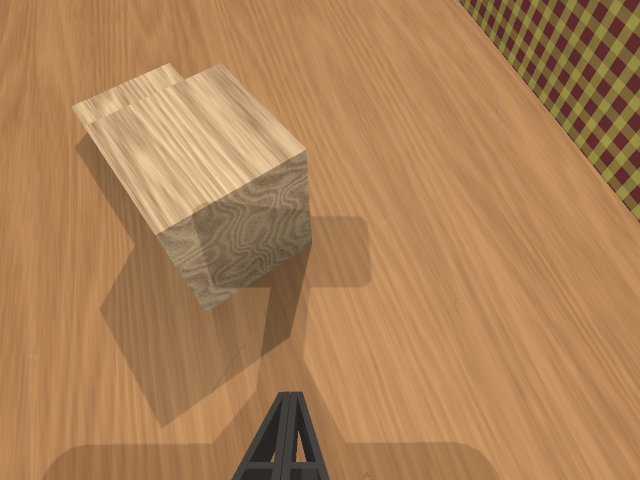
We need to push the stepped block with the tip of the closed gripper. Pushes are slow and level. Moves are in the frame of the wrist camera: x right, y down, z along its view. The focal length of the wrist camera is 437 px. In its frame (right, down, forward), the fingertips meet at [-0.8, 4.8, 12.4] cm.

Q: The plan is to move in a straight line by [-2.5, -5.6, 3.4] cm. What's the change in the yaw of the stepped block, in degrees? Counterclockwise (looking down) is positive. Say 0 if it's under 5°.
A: 0
